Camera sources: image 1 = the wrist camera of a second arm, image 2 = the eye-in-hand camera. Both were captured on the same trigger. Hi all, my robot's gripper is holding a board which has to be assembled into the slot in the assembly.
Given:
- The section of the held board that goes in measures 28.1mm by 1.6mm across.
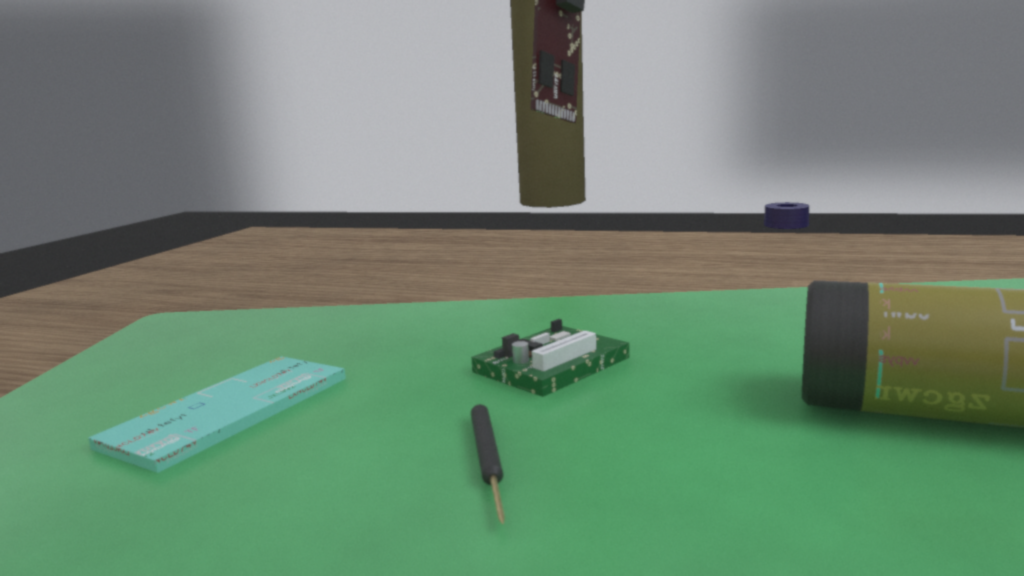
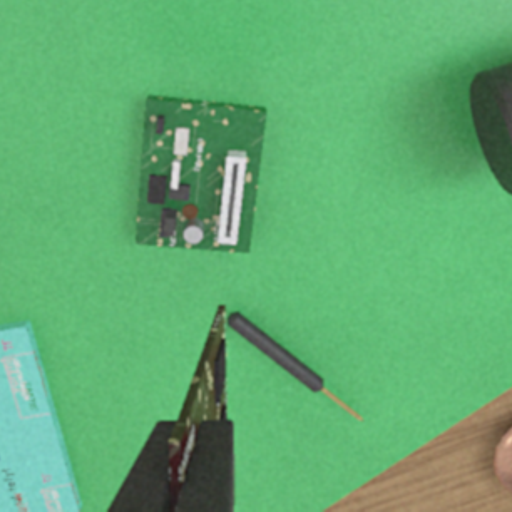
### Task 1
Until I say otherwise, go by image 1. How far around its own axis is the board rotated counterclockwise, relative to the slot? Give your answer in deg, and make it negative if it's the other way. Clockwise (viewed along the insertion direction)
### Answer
8
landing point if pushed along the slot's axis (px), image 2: (230, 203)
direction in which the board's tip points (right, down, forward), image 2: [0.00, -0.03, 1.00]
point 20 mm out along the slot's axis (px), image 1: (563, 295)
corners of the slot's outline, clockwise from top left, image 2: (233, 163), (239, 163), (230, 238), (224, 237)

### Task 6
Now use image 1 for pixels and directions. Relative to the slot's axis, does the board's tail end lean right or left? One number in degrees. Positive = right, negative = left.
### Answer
5
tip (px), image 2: (223, 366)
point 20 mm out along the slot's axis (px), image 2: (230, 225)
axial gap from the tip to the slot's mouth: 92 mm
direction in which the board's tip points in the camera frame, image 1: [-0.04, 1.00, 0.02]
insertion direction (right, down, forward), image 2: [-0.08, -0.27, 0.96]

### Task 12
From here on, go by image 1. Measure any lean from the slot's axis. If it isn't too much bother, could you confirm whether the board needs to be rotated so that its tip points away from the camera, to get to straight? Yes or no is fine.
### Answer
Yes
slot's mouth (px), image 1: (564, 342)
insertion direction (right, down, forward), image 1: [0.05, 0.97, 0.26]
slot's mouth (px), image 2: (231, 201)
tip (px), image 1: (554, 116)
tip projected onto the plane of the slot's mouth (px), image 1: (562, 342)
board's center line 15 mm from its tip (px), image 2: (215, 396)
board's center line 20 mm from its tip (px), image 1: (556, 64)
